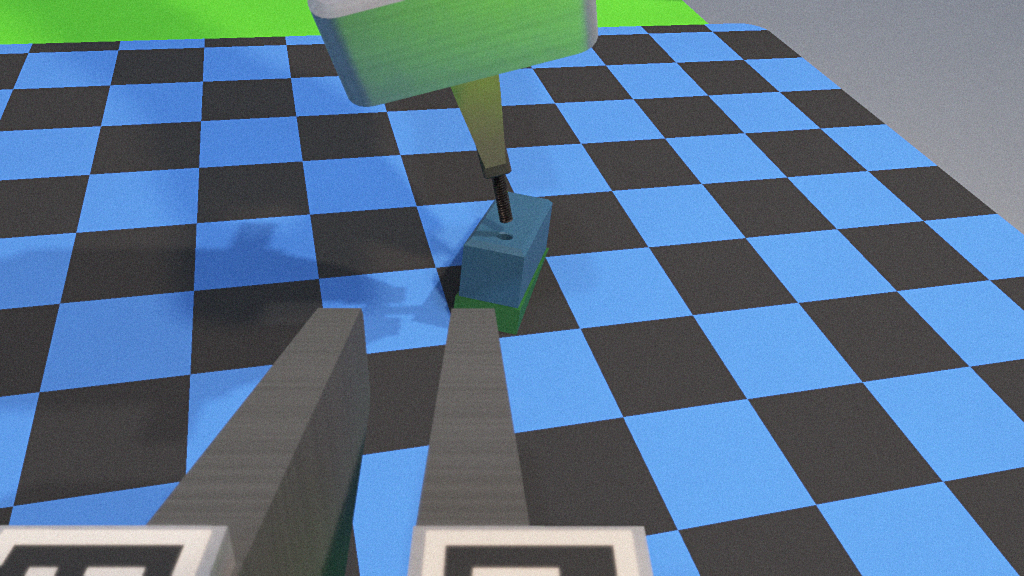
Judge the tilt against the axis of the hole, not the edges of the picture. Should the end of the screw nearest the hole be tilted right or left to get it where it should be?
left

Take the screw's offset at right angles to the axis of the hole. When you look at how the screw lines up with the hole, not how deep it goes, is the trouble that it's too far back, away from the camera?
Yes
